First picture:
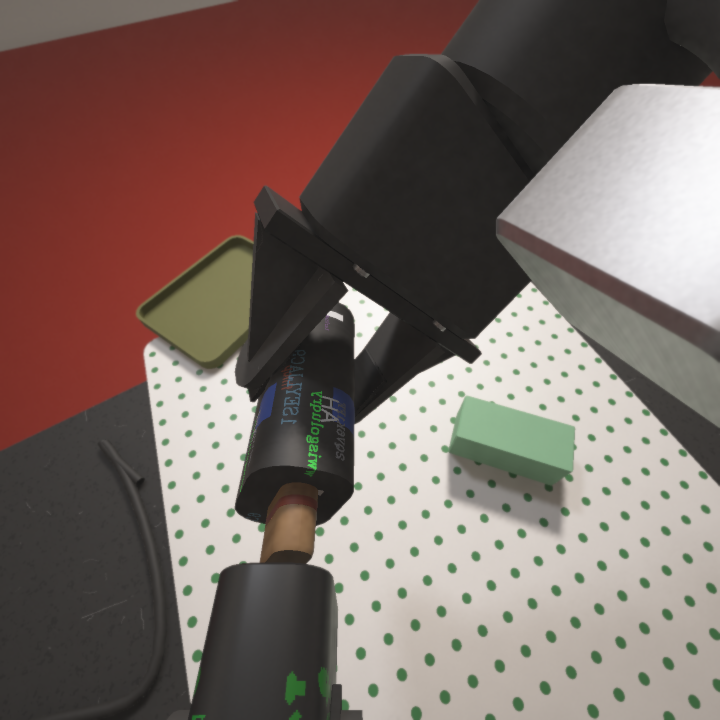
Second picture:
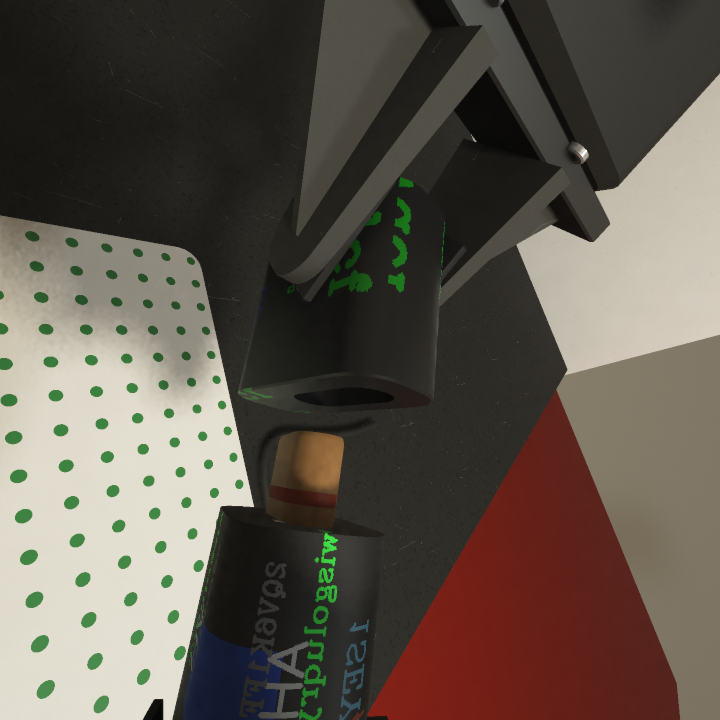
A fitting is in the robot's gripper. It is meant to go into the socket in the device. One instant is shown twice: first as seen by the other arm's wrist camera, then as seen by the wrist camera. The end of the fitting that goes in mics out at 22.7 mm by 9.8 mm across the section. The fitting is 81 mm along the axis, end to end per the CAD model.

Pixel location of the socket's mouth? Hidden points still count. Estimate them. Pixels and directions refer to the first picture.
[282, 587]
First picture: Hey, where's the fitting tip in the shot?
[284, 564]
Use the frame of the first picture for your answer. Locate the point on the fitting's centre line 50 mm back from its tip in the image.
[304, 398]
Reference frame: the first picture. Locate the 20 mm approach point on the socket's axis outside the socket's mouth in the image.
[293, 494]
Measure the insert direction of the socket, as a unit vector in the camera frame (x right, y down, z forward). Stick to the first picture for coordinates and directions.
[0.00, 0.72, -0.69]
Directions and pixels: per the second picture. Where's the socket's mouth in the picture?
[340, 398]
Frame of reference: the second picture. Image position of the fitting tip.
[310, 437]
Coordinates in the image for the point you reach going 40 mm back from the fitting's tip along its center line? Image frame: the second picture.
[271, 671]
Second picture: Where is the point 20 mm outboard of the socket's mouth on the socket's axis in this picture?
[324, 509]
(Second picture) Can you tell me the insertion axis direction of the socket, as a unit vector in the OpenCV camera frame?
[0.13, -0.94, 0.32]
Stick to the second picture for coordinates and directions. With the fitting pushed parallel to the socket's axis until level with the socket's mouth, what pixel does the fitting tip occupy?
[315, 403]
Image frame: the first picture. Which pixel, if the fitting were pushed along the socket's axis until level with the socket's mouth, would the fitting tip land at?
[280, 599]
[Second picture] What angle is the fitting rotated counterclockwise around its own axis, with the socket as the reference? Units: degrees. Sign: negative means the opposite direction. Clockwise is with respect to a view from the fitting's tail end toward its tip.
23
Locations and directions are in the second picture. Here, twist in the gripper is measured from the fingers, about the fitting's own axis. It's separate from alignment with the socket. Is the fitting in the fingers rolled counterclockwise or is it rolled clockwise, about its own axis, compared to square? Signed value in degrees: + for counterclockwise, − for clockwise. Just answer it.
-21
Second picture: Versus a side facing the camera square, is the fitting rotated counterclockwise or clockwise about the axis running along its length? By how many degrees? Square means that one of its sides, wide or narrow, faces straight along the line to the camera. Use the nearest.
clockwise, 15°
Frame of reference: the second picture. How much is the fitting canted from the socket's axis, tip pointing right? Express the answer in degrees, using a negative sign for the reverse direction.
0
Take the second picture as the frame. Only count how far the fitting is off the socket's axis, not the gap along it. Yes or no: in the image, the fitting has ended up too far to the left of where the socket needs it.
Yes
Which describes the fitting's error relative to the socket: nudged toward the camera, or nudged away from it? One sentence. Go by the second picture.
It's nudged away from the camera.
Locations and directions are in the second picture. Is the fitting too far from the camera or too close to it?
Too far from the camera, by 9 mm.
